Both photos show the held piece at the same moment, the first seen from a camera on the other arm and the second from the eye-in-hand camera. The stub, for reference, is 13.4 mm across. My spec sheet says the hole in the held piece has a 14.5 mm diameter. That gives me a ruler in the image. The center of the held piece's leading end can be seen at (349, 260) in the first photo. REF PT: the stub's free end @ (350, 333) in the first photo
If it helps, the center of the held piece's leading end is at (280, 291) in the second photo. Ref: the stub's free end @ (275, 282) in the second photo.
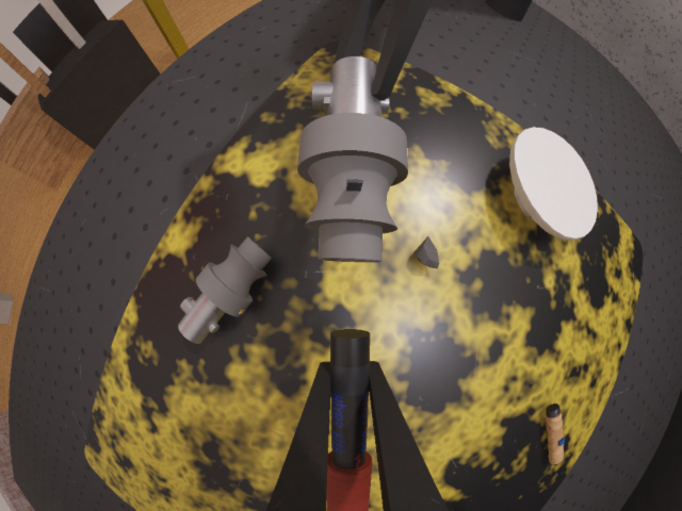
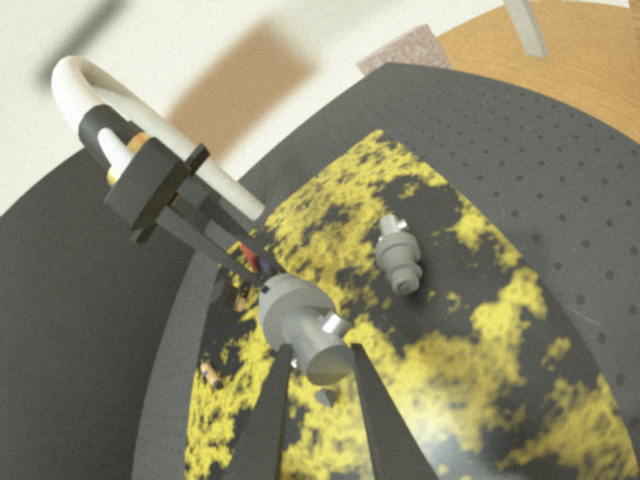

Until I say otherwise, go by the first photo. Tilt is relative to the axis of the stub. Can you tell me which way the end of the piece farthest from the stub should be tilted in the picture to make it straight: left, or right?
Left
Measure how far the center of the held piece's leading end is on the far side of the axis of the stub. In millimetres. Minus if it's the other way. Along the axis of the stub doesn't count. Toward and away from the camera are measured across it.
-4.1
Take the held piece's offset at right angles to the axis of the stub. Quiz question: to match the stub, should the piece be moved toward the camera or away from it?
Away from it
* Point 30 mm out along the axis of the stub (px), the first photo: (350, 244)
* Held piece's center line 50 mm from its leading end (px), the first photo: (354, 121)
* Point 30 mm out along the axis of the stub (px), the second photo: (287, 298)
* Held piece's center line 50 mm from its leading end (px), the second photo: (307, 333)
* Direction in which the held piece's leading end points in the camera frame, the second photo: [-0.38, -0.19, 0.91]
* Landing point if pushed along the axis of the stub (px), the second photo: (271, 279)
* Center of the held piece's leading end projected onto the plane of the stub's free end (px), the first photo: (349, 336)
